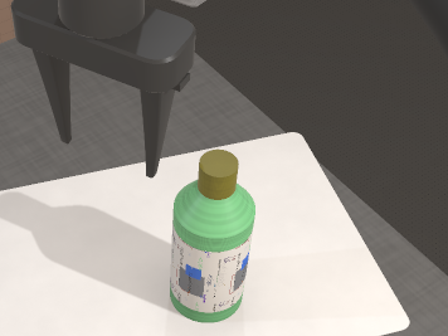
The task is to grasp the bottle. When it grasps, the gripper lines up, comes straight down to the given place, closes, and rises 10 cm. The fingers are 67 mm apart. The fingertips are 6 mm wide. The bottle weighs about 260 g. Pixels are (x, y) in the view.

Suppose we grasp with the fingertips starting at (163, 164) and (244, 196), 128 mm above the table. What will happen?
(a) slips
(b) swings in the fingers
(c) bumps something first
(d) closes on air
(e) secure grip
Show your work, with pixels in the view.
Way in: clear.
The fingers overlap it by 25 mm from their tips.
Width at the pads: 29 mm
Once gripped, the pads press on it about 20° from head-on.
Weight: about 260 g
Center of mass: (210, 245), 3 mm horizontally from the middle of where it's gripped
The pads can hold that.
Answer: e
